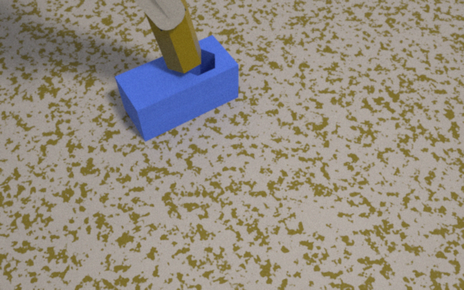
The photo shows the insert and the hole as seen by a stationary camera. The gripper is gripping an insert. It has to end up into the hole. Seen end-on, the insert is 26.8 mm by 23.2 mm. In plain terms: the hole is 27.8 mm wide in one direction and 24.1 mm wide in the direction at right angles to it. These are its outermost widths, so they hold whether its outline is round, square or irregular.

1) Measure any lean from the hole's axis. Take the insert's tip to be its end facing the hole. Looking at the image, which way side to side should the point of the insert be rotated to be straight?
Left
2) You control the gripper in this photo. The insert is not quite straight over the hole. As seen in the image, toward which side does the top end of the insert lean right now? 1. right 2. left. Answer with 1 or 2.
2
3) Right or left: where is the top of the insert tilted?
left
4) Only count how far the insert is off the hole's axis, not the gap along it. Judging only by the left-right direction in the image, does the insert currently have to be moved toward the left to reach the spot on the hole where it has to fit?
No
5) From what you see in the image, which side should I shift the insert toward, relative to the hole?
The right
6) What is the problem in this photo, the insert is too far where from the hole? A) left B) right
A
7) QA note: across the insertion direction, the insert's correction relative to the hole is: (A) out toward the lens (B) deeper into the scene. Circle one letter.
B
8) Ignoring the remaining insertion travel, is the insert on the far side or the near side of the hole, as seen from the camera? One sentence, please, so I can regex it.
It is on the near side.
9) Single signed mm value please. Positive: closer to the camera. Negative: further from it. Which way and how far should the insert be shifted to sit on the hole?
-4
